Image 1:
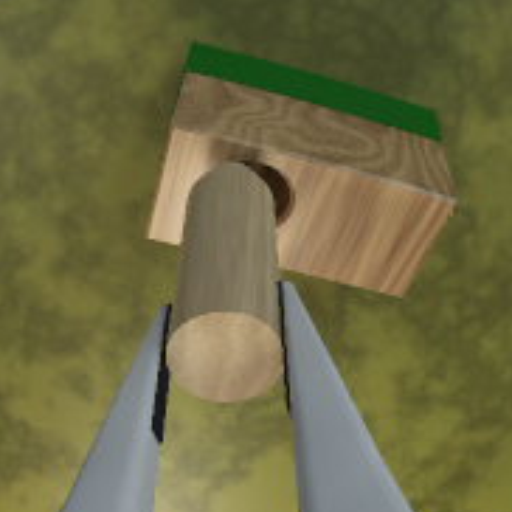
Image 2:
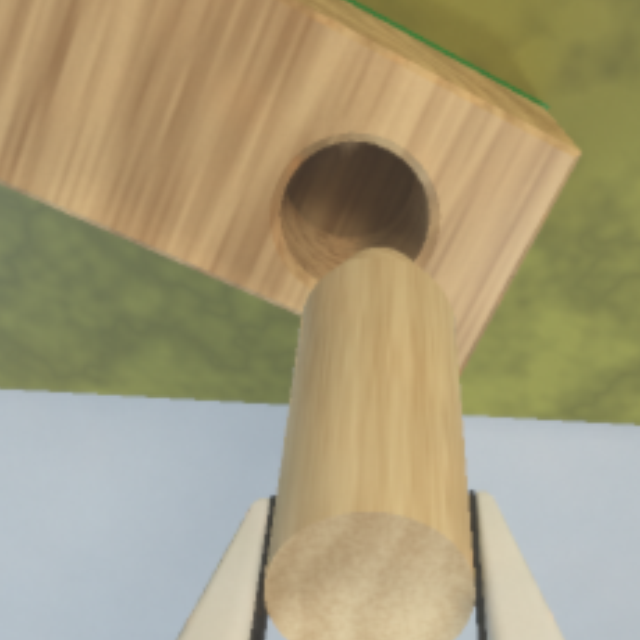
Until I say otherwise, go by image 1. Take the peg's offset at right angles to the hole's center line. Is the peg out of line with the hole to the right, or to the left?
left
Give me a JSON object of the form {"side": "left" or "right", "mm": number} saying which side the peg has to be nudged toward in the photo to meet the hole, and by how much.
{"side": "right", "mm": 6.5}
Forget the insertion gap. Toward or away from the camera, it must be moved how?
Away from the camera
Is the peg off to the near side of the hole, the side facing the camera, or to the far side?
near
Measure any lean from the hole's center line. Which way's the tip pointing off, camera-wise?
Away from the camera.
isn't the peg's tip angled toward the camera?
no
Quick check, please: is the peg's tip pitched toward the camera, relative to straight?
No
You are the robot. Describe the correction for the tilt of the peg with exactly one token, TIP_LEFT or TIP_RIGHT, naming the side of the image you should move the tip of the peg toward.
TIP_RIGHT
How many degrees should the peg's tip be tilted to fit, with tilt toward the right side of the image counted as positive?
2°
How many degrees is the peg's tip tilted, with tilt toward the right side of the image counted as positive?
-2°
